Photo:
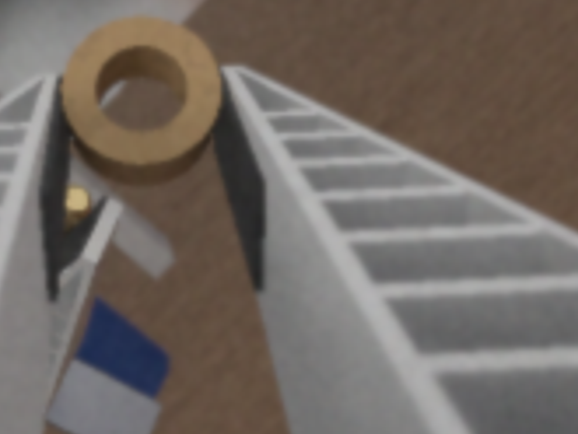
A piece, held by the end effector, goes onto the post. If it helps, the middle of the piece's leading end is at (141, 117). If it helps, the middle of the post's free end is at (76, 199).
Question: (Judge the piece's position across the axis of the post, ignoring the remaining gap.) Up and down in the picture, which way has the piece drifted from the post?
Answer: Up

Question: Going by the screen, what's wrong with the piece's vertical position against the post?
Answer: It's high
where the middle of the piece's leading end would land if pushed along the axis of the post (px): (76, 189)
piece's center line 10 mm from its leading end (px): (141, 90)
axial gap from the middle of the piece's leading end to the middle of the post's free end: 31.3 mm

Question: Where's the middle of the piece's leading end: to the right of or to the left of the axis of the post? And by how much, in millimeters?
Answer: left, 0.1 mm

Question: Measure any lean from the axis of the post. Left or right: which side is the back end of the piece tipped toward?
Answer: Left

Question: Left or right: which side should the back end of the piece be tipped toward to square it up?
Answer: Right
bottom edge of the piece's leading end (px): (141, 187)
